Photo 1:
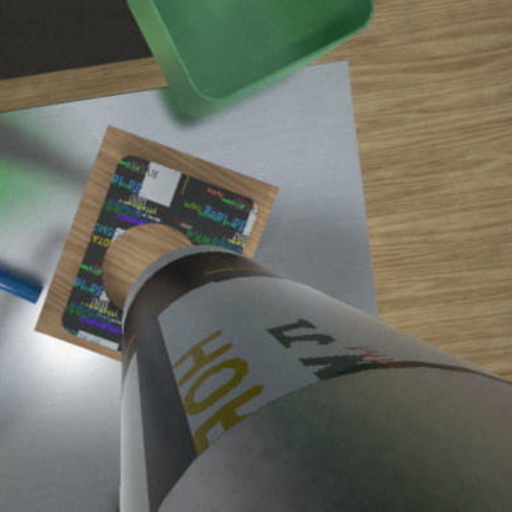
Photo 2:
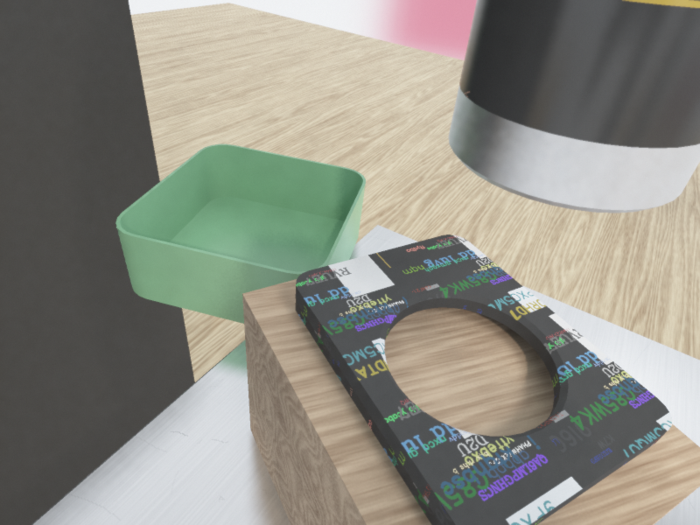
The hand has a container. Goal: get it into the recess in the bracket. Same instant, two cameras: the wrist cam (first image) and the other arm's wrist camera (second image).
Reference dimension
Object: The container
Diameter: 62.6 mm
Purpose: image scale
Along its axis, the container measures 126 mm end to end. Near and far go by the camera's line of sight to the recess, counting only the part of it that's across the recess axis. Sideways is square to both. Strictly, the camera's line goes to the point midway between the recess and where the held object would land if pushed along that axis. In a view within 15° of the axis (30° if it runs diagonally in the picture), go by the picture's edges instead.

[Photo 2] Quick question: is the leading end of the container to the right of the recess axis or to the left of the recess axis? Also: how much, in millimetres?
1.6 mm right
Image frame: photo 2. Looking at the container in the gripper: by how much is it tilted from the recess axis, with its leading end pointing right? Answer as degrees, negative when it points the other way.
2
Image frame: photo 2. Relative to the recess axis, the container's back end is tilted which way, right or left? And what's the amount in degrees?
2° left
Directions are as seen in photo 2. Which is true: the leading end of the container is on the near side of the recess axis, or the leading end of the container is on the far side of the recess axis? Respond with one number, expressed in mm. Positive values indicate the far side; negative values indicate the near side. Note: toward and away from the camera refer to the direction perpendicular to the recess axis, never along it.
11.4
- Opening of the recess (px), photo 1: (152, 274)
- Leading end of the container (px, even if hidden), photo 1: (201, 322)
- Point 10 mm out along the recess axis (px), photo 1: (154, 279)
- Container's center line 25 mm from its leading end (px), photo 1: (220, 353)
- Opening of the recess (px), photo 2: (471, 353)
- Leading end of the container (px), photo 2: (556, 159)
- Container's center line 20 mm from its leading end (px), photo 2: (583, 87)
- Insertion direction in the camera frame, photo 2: [-0.09, 0.78, 0.62]
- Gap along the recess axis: 74.0 mm
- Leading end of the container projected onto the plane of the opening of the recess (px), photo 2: (483, 336)
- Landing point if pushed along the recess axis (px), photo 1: (170, 273)
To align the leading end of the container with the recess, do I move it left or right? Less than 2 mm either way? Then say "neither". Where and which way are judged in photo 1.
Left
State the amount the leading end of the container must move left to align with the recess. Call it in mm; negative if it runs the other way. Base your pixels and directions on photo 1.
10.6
